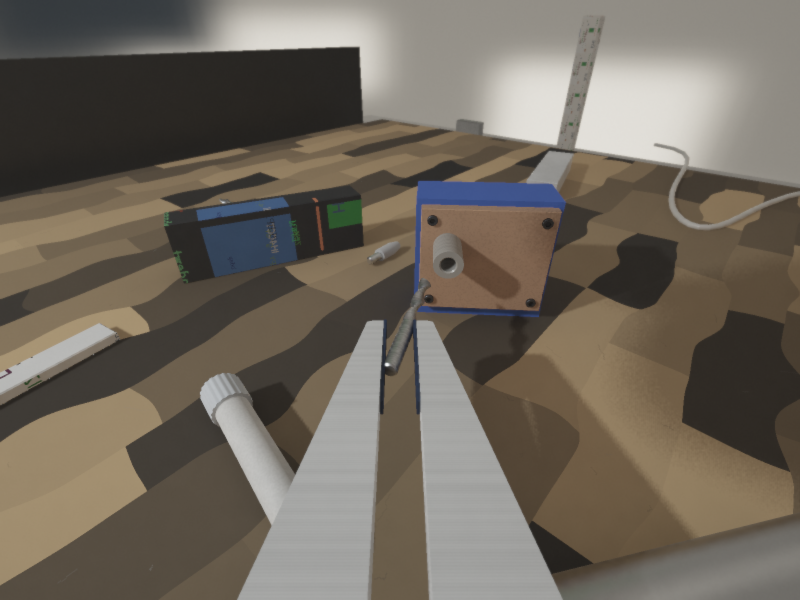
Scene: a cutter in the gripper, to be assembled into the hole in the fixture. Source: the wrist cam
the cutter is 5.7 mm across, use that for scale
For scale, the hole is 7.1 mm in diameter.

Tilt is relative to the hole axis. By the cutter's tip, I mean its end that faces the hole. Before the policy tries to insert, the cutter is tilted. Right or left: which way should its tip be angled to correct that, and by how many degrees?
Left, 11 degrees
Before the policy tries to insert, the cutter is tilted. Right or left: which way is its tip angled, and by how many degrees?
Right, 11 degrees
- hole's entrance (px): (448, 265)
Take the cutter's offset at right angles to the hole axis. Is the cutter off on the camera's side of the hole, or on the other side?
the other side
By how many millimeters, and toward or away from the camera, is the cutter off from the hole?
5.3 mm away from the camera.
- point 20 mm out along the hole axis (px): (449, 288)
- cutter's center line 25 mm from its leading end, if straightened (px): (424, 314)
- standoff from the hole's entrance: 5.8 mm
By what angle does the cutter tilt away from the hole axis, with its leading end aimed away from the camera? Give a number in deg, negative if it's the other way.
+1
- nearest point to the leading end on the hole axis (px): (448, 271)
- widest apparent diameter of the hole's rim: 16 px
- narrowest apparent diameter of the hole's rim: 14 px
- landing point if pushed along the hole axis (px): (426, 275)
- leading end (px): (426, 282)
